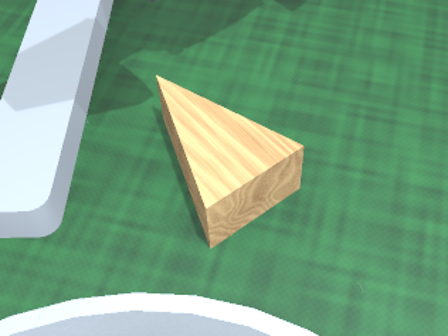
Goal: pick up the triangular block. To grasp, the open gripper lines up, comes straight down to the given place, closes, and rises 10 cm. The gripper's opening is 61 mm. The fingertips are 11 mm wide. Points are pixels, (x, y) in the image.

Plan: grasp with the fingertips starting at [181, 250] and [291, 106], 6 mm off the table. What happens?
It's held firmly, and lifts cleanly.
